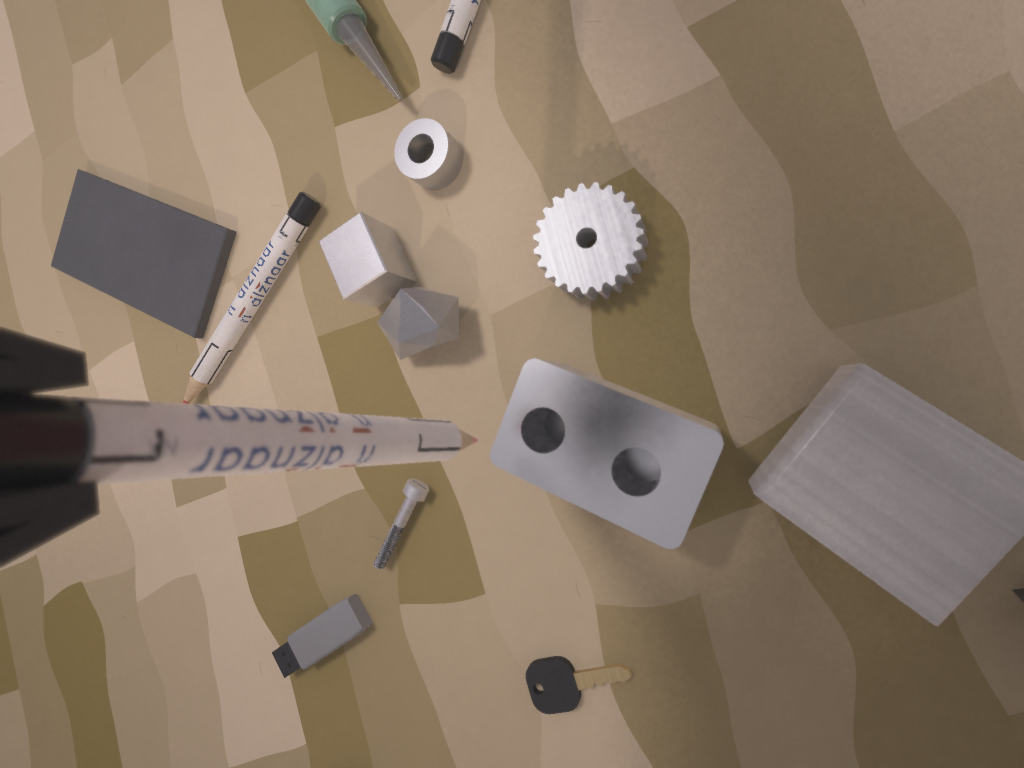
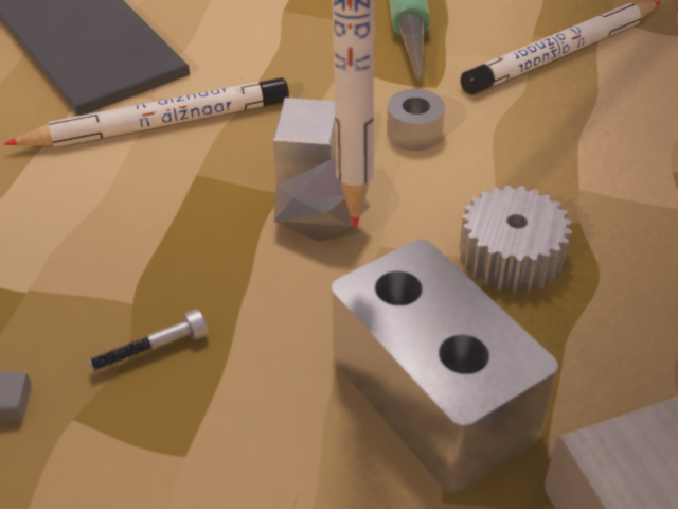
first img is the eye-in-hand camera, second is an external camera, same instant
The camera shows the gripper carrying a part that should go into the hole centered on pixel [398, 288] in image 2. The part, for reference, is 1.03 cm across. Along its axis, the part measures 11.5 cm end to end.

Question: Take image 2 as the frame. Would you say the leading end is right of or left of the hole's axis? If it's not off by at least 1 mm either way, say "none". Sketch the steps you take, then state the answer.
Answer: Leading end at [355, 226], hole at [398, 288]
Gap along the axis ≈ 19.3 mm
Pushed straight in, it lands at [355, 272]
Its miss has a component of 43.6 px left
Scale that way ≈ 3.33 px/mm
Offset = 43.6 / 3.33 = 13.1 mm
=> left
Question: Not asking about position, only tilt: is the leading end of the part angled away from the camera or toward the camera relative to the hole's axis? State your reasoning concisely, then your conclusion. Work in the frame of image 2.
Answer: If it were straight, the part would be seen about 46° from end-on
It's seen about 52° from end-on
Its back end leans 52 - 46 = 6° away from the camera, so its leading end points toward the camera
=> toward
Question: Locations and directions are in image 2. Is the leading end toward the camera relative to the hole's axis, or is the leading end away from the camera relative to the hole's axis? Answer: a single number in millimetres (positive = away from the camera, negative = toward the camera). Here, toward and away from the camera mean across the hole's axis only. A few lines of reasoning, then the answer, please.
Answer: Image 2: leading end at [355, 226], hole at [398, 288]
Image 1: leading end at [476, 440], hole at [542, 430]
Let g be the gap along the axis, d the offset away from image 2's camera, and s the offset to the right in image 2
s ≈ -13.1 mm
In image 2 it looks 17.0 mm out along the axis: 0.68 g + 0.74 d + 0.02 s = 17.0
In image 1 it looks -2.1 mm across the axis (down is positive): -0.96 d - 0.26 s = -2.1
Solving: g = 19.1 mm, d = 5.7 mm
=> 5.7
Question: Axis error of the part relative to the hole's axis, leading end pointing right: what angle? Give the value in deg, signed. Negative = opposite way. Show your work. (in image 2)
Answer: Leading end at [355, 226]
50 mm back along its center line: [354, 71]
If it were straight, that would be at [356, 83]
The difference has a component of 3.5 px left
At about 3.93 px/mm, that's 3.5 / 3.93 = 0.9 mm
Its back end leans asin(0.9 / 50) = 1° that way, so its leading end points right
=> 1
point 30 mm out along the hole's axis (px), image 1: [510, 438]
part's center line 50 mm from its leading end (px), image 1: [364, 440]
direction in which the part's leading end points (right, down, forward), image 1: [0.40, 0.10, 0.91]
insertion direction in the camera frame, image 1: [0.33, 0.02, 0.94]
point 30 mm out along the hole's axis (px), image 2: [402, 214]
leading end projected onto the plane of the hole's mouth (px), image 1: [499, 434]
